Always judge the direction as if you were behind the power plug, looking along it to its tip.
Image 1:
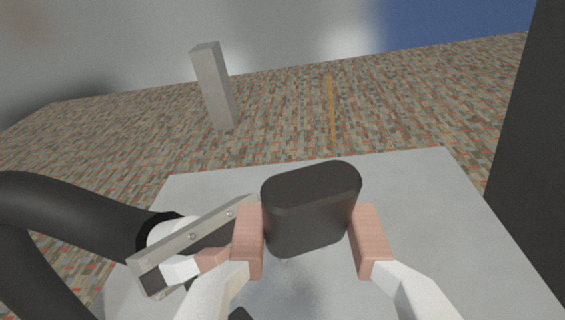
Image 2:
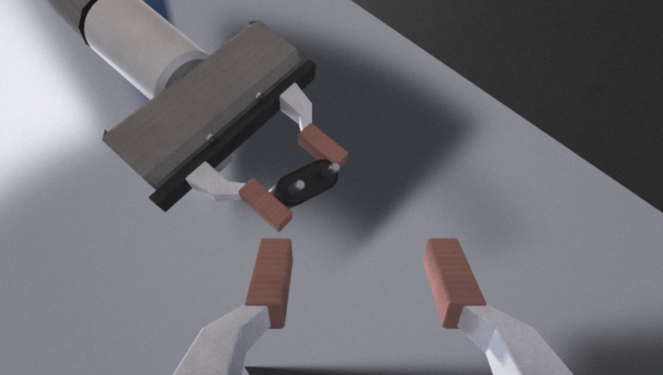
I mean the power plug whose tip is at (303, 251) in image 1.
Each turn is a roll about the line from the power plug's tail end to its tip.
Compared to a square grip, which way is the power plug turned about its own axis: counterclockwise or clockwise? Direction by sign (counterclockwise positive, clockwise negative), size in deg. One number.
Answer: +18
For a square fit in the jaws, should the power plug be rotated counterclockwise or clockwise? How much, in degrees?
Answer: Clockwise, 18 degrees
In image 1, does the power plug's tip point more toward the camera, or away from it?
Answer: Away
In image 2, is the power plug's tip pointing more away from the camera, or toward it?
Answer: Toward
